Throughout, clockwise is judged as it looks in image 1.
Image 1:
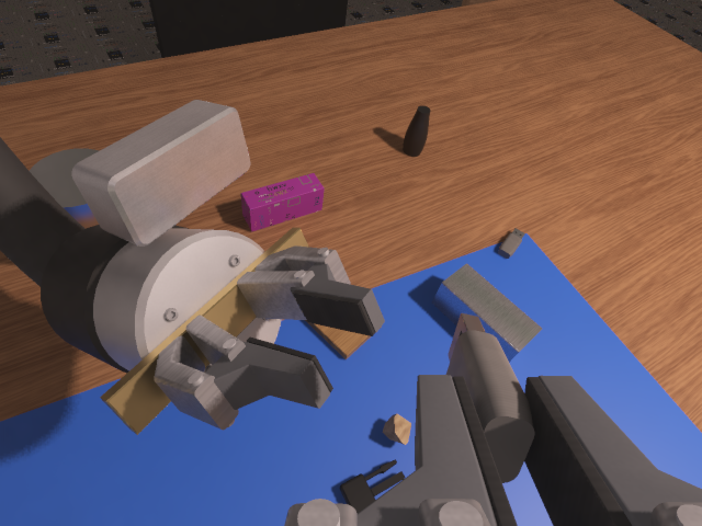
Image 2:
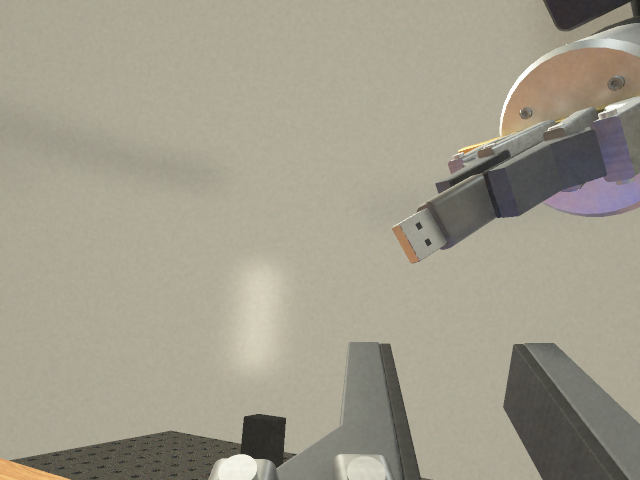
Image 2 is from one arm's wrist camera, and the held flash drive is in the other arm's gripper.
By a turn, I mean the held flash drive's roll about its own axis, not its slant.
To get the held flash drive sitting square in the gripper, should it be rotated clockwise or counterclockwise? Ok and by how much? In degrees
13° counterclockwise

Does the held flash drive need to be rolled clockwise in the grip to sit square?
no
